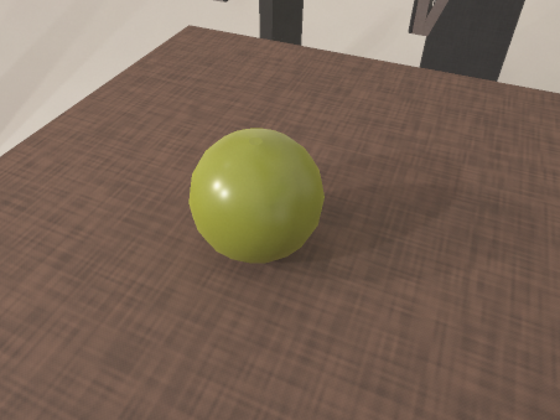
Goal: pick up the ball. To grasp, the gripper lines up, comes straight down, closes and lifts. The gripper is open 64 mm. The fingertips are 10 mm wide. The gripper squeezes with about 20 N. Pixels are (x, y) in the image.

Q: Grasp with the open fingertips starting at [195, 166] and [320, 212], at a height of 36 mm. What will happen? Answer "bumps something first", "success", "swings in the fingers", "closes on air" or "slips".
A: success
